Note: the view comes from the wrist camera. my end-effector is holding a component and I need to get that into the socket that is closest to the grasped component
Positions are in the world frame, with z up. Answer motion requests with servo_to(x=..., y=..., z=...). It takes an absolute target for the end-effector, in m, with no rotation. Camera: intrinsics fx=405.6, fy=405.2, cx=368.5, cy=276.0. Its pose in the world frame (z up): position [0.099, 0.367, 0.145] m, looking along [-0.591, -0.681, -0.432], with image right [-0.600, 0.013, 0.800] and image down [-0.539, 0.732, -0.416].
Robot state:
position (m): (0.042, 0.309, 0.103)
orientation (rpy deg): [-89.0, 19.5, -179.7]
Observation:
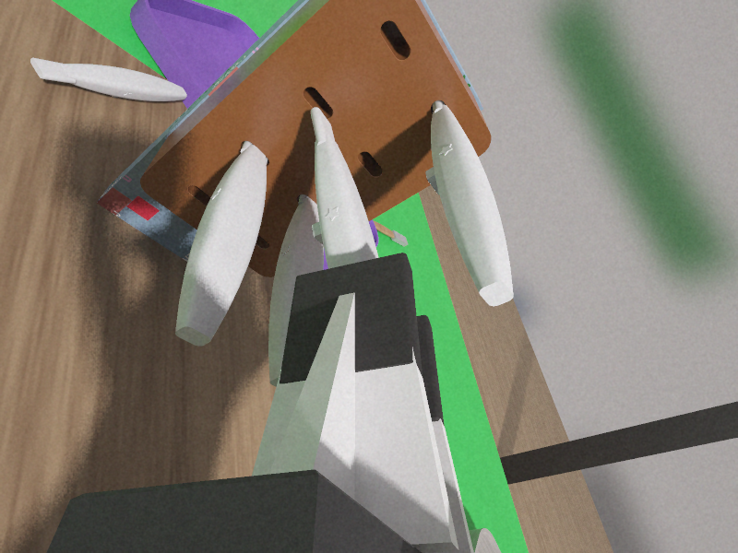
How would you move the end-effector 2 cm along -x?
servo_to(x=0.022, y=0.309, z=0.103)
